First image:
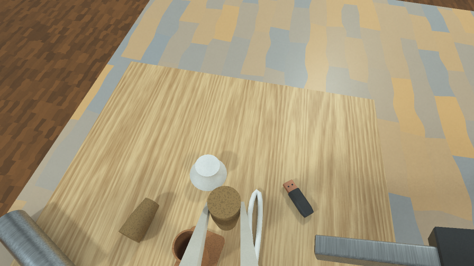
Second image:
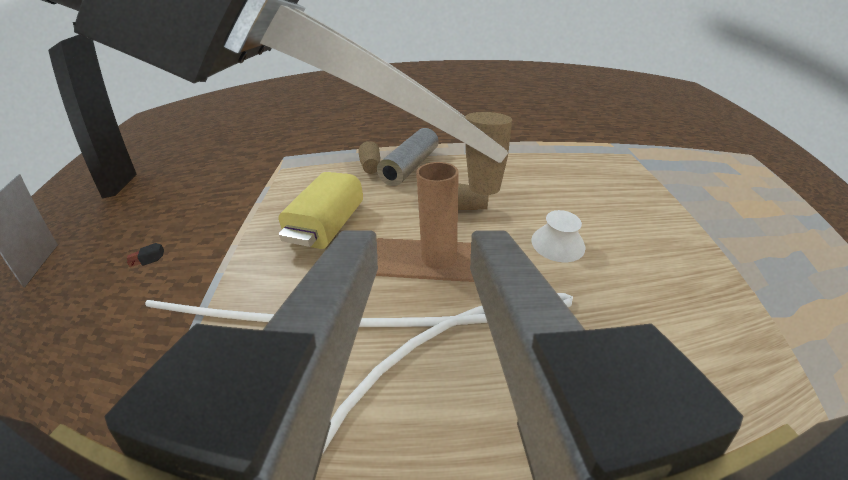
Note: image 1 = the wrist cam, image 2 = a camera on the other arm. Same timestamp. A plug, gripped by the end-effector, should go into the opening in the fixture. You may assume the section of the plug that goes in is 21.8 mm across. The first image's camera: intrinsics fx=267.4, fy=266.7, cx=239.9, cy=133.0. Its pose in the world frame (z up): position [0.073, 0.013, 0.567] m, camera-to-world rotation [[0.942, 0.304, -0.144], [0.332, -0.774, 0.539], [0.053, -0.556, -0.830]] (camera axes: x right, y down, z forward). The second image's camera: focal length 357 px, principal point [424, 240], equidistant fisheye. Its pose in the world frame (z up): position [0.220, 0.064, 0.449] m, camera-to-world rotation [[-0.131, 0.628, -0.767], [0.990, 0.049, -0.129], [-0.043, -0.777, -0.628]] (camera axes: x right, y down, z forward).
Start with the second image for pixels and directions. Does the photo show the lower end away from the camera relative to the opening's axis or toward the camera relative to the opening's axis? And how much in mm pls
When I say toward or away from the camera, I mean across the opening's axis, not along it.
21.3 mm toward
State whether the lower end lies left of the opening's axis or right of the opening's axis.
Right
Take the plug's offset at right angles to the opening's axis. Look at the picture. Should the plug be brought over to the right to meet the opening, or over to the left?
left
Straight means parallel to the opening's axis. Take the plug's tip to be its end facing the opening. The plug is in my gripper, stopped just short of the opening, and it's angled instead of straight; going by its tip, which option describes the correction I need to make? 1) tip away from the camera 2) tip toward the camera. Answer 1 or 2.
1
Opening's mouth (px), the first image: [188, 245]
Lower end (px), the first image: [226, 220]
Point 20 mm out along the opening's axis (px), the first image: [185, 240]
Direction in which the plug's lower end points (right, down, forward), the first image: [0.00, 0.59, 0.81]
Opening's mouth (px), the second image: [437, 171]
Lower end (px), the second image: [484, 187]
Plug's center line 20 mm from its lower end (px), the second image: [486, 153]
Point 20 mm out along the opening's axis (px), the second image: [436, 140]
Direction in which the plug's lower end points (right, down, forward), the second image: [0.02, 0.81, 0.58]
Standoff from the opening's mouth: 1.8 mm
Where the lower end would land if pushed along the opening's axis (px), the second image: [484, 190]
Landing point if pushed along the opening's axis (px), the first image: [226, 220]
